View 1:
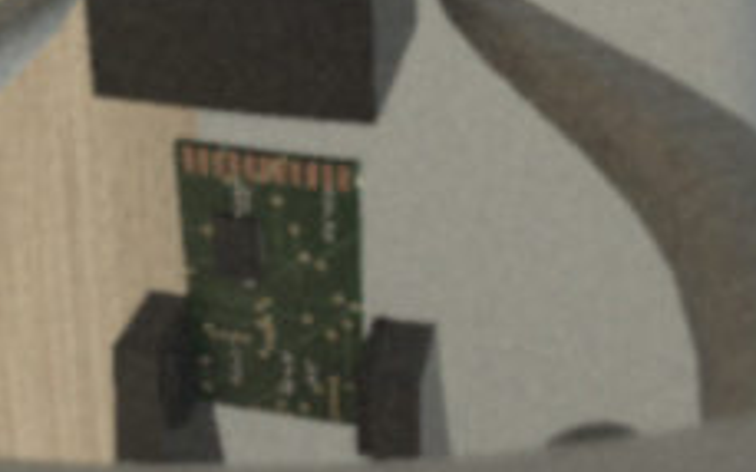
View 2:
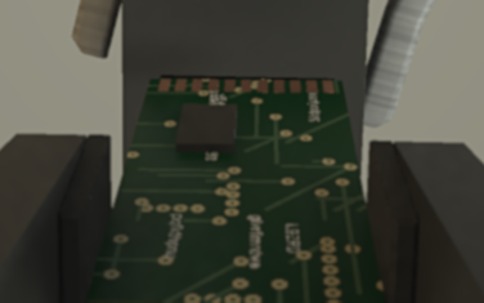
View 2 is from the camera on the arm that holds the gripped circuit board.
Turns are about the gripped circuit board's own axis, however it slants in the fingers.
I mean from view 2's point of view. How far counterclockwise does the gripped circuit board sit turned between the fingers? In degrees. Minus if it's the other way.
1
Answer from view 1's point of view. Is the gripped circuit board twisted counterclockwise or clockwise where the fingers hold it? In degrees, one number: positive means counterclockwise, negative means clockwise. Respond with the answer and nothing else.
-1
